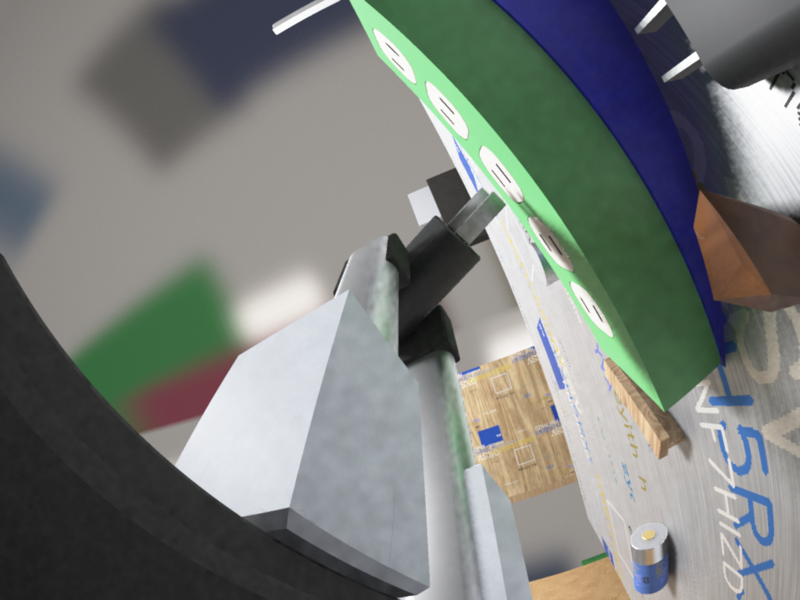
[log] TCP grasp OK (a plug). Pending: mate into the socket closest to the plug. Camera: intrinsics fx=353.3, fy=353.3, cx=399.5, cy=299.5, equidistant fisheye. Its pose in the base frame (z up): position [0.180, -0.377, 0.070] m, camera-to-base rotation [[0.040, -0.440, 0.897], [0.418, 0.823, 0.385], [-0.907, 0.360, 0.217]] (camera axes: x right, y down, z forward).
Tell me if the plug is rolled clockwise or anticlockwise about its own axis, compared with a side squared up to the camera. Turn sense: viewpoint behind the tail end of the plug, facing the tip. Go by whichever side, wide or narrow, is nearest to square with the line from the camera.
clockwise
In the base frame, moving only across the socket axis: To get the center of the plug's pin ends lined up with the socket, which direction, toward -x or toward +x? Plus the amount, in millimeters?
3.6 mm -x
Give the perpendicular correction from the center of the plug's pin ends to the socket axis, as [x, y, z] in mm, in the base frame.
[-3.6, -4.7, 1.0]
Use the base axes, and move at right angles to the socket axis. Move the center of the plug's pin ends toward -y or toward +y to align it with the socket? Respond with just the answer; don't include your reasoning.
-y
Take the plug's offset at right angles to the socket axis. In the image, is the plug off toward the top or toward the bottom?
Bottom
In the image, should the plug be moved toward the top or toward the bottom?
Top
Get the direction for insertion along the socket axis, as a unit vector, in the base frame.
[0.07, -0.25, -0.97]
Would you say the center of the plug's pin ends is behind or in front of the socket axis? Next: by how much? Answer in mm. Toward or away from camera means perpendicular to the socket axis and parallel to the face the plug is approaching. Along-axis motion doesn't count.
4.7 mm behind
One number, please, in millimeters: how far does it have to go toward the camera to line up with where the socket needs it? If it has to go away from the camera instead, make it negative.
+4.7 mm
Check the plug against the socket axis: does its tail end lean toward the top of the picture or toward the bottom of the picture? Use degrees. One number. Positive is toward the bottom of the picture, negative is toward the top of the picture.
9.9
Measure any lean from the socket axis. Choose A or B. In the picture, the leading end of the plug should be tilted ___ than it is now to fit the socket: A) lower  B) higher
A
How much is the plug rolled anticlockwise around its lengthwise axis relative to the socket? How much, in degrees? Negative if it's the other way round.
-16.0
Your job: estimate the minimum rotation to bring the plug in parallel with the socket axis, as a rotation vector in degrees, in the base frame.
[10, 2, 0]
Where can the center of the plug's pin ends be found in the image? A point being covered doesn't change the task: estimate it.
(494, 195)
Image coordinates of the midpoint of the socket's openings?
(500, 175)
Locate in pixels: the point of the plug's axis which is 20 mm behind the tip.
(455, 236)
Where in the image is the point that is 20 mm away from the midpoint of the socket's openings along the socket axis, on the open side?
(453, 211)
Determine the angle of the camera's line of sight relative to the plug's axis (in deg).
82.3
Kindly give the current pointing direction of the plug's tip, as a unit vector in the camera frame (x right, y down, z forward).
[0.66, -0.71, -0.26]
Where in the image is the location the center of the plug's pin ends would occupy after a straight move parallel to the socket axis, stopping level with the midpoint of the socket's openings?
(505, 186)
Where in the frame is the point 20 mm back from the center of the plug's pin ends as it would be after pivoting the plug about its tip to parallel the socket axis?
(448, 229)
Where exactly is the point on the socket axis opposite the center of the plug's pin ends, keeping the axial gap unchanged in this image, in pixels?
(488, 184)
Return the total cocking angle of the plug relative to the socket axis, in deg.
9.9
